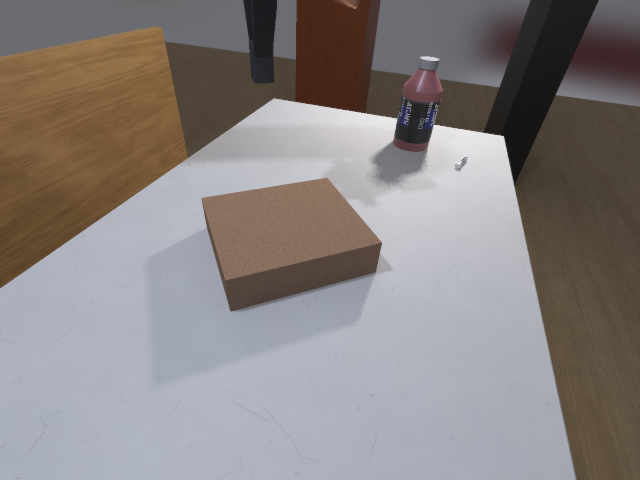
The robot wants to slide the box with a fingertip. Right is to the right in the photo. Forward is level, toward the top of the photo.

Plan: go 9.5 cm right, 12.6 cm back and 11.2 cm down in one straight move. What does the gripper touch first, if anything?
Nothing
